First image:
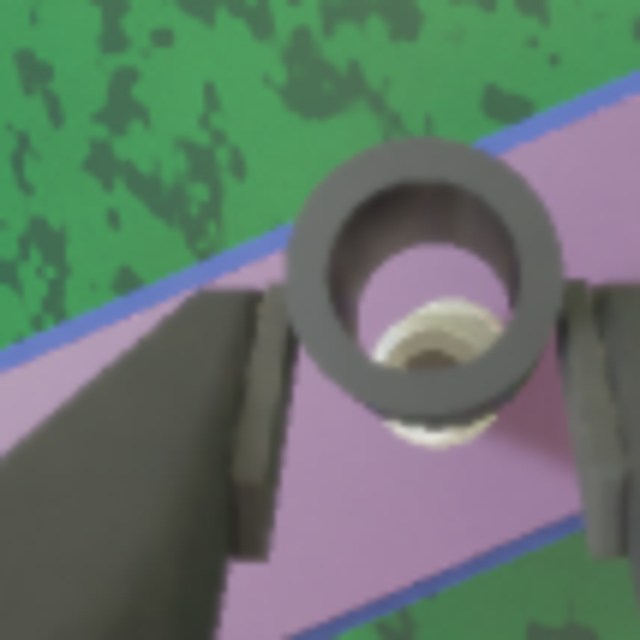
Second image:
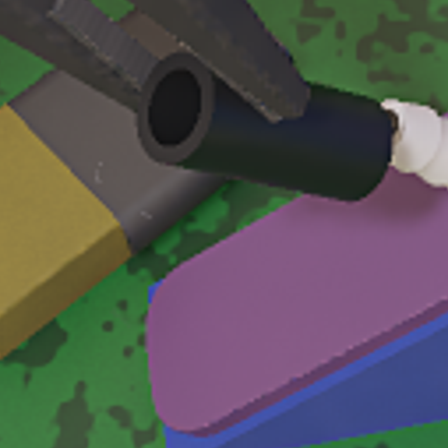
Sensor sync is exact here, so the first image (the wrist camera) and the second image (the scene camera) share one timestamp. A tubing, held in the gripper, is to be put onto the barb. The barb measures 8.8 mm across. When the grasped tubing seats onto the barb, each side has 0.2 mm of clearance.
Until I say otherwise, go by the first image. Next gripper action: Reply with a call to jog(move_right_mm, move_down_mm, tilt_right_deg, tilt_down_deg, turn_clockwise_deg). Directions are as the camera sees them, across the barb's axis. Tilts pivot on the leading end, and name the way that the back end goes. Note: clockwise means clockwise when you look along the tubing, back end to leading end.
jog(-0.4, 4.2, -3, 7, 0)
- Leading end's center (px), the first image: [434, 320]
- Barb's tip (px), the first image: [432, 384]
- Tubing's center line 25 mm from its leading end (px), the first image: [425, 283]
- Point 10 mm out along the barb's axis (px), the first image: [421, 398]
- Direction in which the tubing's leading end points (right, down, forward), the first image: [0.01, 0.18, 0.98]
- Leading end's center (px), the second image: [356, 149]
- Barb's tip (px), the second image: [385, 126]
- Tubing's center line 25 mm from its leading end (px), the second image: [206, 114]
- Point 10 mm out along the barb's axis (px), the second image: [332, 102]
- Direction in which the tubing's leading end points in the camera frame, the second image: [0.63, 0.20, 0.75]
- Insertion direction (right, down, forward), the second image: [0.58, 0.32, 0.75]
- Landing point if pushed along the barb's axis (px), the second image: [378, 158]
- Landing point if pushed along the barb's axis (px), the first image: [438, 317]
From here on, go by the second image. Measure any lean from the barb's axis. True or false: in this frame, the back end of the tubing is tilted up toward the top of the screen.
False
